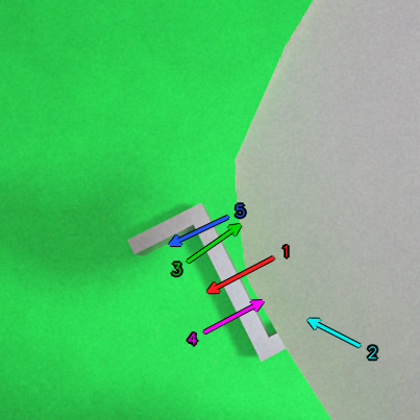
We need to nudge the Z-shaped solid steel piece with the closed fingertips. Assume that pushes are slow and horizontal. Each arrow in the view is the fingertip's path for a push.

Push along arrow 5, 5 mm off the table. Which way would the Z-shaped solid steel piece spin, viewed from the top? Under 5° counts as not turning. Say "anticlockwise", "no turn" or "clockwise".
anticlockwise
